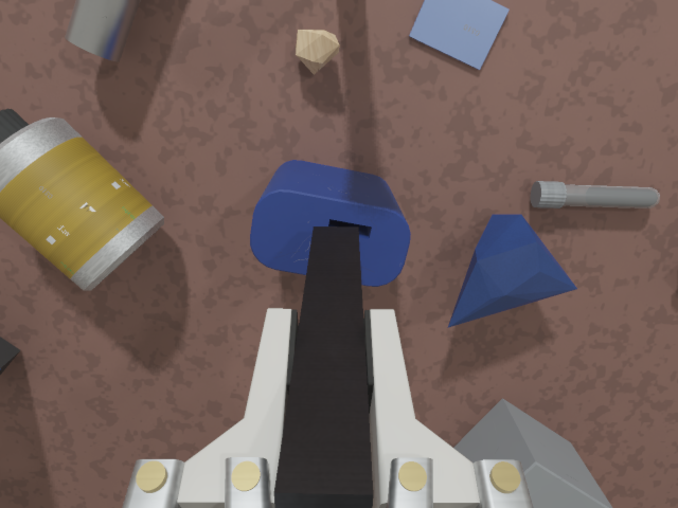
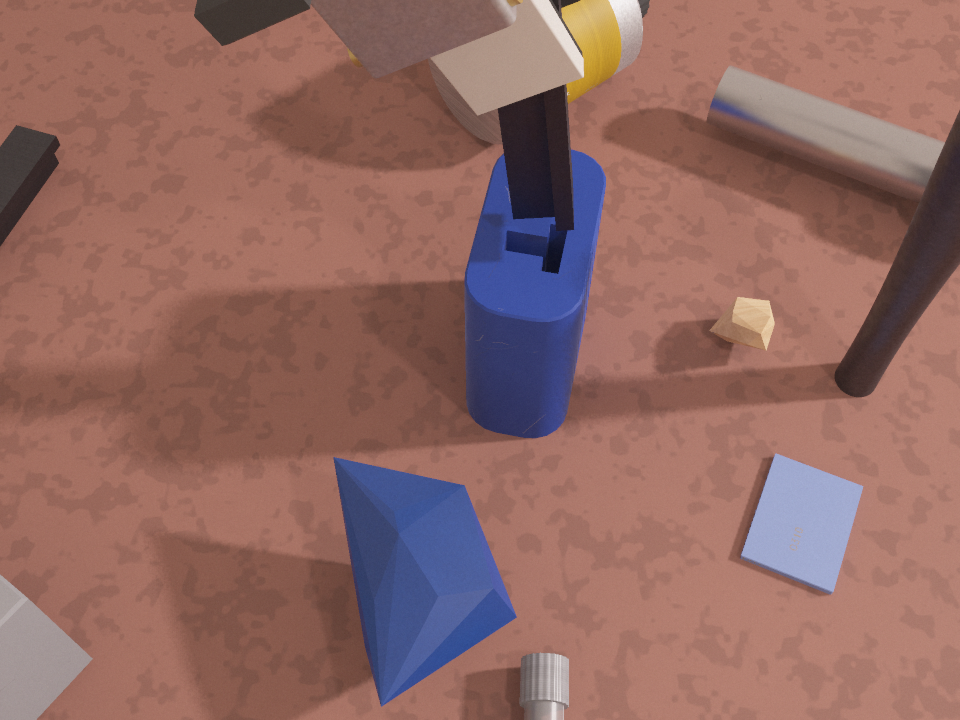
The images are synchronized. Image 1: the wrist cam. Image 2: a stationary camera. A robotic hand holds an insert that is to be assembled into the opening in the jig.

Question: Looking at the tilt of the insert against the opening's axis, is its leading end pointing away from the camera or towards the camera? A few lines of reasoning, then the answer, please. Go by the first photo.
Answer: If it were straight, the insert would be seen about 19° from end-on
It's seen about 26° from end-on
Its rear end leans 26 - 19 = 7° away from the camera, so its leading end points towards the camera
Final answer: towards
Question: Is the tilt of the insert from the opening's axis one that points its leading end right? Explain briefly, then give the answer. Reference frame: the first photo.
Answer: Leading end at [335, 247]
50 mm back along its center line: [331, 344]
If it were straight, that would be at [336, 322]
The difference has a component of 6.9 px left
At about 4.48 px/mm, that's 6.9 / 4.48 = 1.5 mm
Its rear end leans asin(1.5 / 50) = 2° that way, so its leading end points right
Final answer: yes
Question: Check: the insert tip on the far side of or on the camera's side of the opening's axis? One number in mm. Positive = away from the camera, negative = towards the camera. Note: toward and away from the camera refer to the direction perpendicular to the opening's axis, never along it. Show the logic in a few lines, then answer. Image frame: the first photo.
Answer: The first photo: leading end at [335, 247], opening at [346, 243]
The second photo: leading end at [543, 208], opening at [533, 245]
Let g be the gap along the axis, d the offset away from the first photo's camera, and s the offset to the right in the first photo
s ≈ -3.6 mm
In the first photo it looks 1.0 mm out along the axis: 0.33 g + 0.95 d + 0.03 s = 1.0
In the second photo it looks 8.7 mm out along the axis: 0.61 g - 0.1 d - 0.79 s = 8.7
Solving: g = 9.3 mm, d = -2.1 mm
Final answer: -2.1
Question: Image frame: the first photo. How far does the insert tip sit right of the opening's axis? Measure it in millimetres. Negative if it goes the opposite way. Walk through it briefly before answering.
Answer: Leading end at [335, 247], opening at [346, 243]
Gap along the axis ≈ 9.2 mm
Pushed straight in, it lands at [335, 237]
Its miss has a component of 10.8 px left
Scale that way ≈ 2.99 px/mm
Offset = 10.8 / 2.99 = 3.6 mm
Final answer: -3.6
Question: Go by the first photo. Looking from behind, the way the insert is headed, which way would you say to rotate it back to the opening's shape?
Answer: Clockwise.
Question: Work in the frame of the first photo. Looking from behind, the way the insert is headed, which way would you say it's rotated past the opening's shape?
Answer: Counterclockwise.
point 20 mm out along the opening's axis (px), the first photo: [348, 264]
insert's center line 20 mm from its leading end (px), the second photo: [537, 147]
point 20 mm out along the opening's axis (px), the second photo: [537, 190]
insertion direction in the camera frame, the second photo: [0.00, 0.52, 0.86]
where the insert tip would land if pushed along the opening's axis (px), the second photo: [541, 232]
